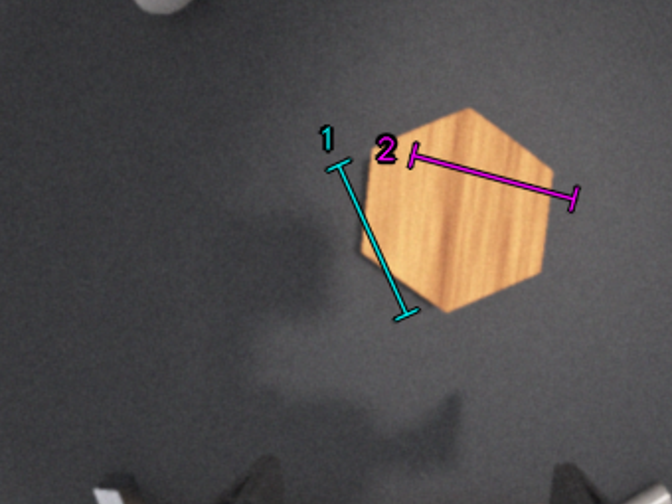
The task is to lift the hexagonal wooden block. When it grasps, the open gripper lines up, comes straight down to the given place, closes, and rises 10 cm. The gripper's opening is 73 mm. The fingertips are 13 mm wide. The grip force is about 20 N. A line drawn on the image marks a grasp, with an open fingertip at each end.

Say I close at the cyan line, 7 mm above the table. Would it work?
No.
